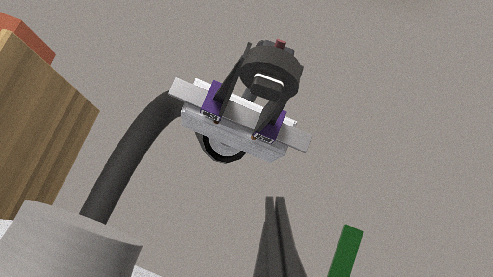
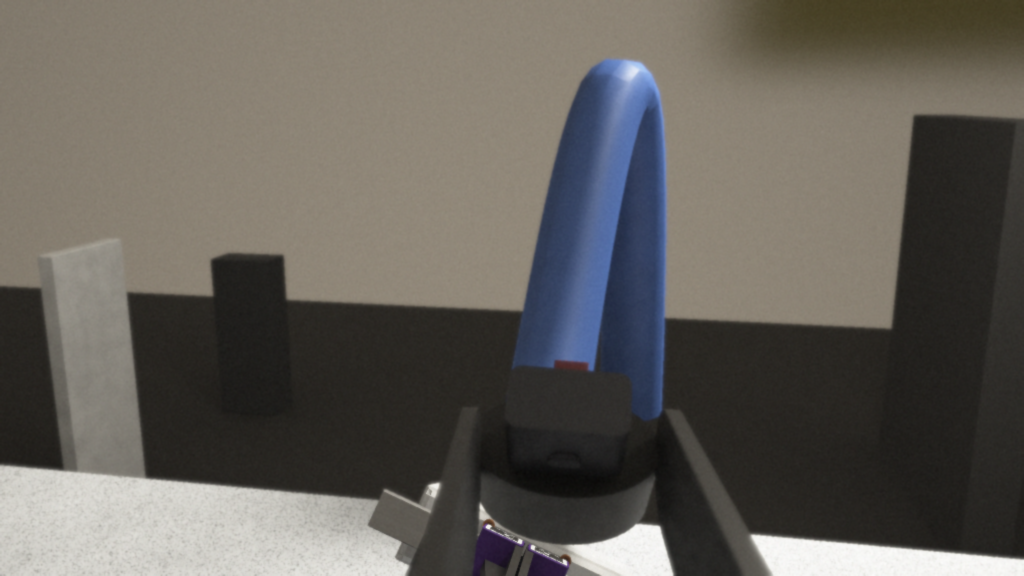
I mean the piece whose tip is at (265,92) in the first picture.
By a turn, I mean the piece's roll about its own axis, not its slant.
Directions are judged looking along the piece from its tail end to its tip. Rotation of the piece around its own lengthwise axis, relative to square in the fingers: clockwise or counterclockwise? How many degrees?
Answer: 5 degrees clockwise
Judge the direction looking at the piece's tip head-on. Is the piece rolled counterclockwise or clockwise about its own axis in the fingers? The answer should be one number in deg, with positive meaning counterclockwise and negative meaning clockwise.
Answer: 5
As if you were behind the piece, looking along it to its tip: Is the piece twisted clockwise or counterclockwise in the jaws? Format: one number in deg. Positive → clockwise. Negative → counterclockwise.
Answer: 5
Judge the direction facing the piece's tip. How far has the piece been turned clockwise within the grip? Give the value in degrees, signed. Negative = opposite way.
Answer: -5
